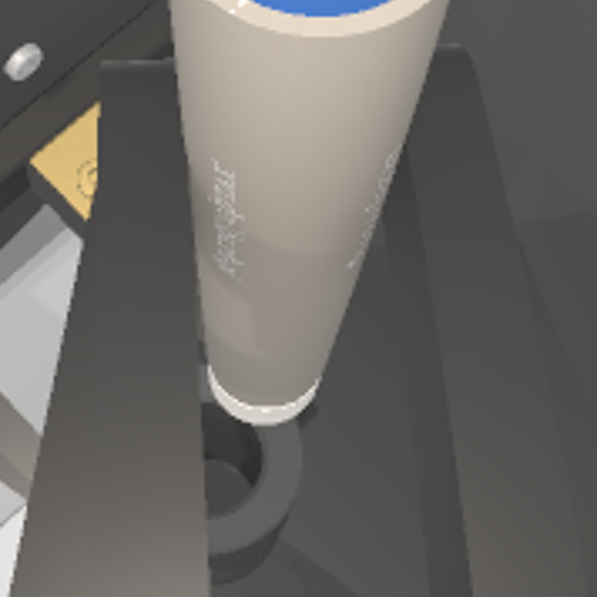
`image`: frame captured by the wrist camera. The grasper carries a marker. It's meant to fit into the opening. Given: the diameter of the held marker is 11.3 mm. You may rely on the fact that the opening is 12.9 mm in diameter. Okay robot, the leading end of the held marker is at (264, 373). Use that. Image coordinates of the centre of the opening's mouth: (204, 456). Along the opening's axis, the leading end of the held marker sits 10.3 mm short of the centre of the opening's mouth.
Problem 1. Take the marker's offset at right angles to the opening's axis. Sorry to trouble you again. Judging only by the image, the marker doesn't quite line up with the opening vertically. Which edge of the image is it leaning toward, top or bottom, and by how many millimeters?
Top, 6.8 mm
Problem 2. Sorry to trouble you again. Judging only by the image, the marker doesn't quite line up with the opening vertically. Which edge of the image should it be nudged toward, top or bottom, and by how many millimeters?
Bottom, 6.8 mm
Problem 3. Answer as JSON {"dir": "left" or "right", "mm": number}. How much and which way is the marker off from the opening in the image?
{"dir": "right", "mm": 6.4}
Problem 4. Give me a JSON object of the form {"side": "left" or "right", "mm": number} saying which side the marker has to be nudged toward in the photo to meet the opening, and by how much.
{"side": "left", "mm": 6.4}
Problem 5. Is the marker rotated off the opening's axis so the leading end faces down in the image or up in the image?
up
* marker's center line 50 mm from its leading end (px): (284, 202)
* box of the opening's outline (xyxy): [145, 401, 262, 512]
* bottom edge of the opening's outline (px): (204, 513)
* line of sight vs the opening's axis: 10.5°
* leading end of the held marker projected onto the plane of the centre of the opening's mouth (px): (260, 396)
